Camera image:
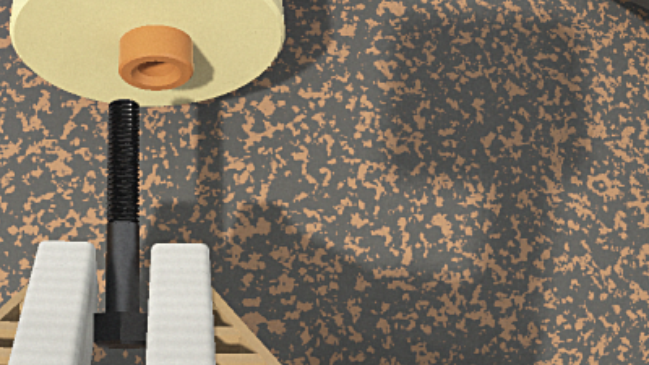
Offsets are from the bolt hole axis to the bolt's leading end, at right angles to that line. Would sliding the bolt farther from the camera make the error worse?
No
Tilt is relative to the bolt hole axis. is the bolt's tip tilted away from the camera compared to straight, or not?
no
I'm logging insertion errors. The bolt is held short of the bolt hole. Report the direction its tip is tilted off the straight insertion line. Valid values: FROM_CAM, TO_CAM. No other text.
TO_CAM
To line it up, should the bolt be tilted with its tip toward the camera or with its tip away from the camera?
Tilt it 3.3° with its tip away from the camera.
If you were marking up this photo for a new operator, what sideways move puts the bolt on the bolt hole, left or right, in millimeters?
Right, 4.9 mm
